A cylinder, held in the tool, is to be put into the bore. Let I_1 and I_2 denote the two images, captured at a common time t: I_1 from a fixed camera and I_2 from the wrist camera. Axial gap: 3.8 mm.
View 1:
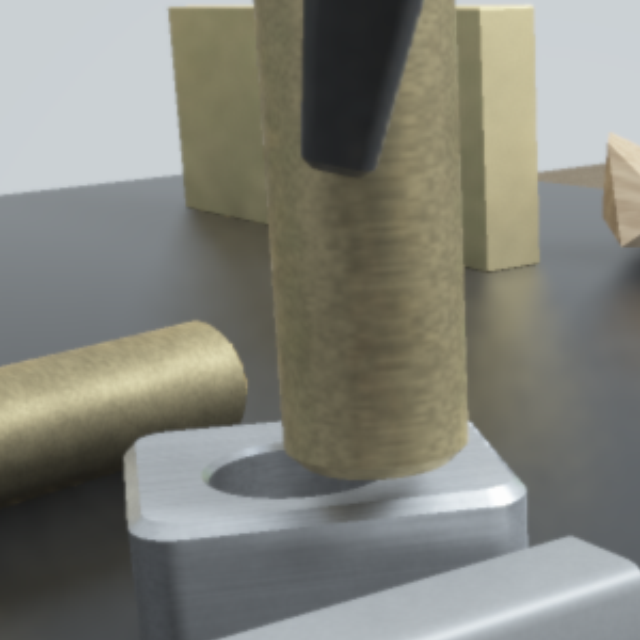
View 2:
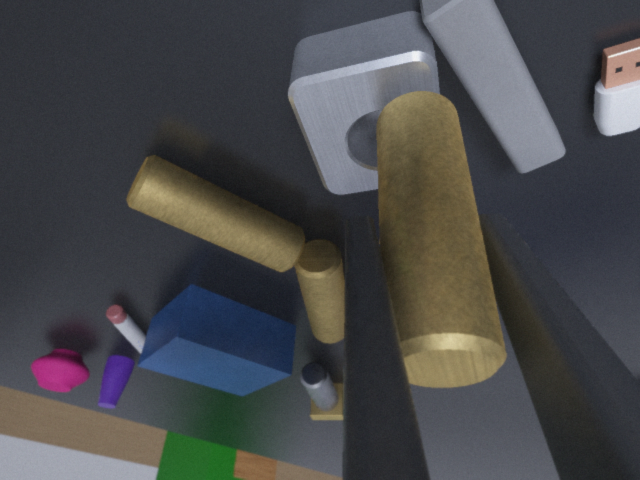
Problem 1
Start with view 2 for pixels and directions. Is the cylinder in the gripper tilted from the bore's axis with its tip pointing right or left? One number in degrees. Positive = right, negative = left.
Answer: 0
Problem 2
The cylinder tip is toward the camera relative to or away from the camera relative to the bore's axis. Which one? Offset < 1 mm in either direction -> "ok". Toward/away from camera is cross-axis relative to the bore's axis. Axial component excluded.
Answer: toward
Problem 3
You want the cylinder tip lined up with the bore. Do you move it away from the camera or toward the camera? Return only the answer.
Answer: away
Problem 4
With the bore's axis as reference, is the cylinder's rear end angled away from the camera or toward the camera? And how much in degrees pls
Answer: 0°
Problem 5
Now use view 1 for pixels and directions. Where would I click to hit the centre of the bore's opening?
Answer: [298, 467]
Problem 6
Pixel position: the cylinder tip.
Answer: [377, 456]
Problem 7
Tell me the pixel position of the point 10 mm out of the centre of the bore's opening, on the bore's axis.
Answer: [293, 394]
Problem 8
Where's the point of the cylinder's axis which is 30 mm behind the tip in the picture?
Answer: [365, 216]
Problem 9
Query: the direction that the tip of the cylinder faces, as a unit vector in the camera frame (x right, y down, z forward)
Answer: [0.02, 0.95, 0.31]
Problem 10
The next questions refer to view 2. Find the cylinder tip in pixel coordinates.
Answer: [416, 121]
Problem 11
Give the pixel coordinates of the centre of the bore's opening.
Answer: [384, 142]
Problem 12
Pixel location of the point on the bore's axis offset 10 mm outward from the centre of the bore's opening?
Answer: [385, 164]
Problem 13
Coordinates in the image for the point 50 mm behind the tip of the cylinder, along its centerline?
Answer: [432, 263]
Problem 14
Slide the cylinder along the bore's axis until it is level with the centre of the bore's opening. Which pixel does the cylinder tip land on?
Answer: [415, 113]
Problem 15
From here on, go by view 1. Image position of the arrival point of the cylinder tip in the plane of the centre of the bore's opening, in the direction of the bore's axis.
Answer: [378, 485]
